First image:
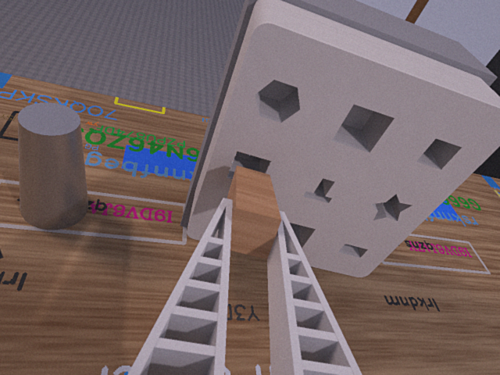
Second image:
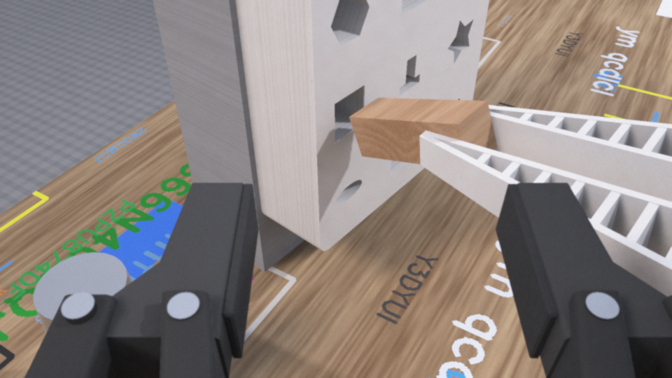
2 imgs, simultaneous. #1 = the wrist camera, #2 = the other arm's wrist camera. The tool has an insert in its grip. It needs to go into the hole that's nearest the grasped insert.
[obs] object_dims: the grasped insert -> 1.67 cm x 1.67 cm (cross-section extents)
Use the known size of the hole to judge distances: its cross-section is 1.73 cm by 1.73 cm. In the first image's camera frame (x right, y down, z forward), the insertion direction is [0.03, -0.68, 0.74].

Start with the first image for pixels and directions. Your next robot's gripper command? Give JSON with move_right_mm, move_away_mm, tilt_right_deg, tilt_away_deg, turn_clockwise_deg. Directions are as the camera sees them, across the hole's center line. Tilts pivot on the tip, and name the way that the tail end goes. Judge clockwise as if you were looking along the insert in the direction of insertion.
{"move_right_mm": -0.4, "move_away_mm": -2.8, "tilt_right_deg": -3, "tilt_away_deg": 22, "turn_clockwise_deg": 2}
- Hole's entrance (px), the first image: (248, 169)
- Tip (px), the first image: (248, 185)
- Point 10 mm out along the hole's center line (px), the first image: (247, 182)
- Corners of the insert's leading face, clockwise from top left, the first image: (236, 165), (269, 174), (259, 205), (227, 196)
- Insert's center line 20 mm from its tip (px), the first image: (249, 202)
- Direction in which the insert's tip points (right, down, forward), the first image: [-0.03, -0.36, 0.93]
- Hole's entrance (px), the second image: (349, 114)
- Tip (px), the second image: (370, 126)
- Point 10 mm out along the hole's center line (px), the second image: (370, 123)
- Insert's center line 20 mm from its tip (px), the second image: (409, 130)
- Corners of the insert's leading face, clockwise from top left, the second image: (349, 116), (378, 97), (389, 136), (361, 156)
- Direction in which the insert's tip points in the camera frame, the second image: [-0.66, -0.14, 0.74]
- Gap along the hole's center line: 9.1 mm
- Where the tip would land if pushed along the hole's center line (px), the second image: (351, 118)
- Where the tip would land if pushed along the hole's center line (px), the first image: (249, 173)
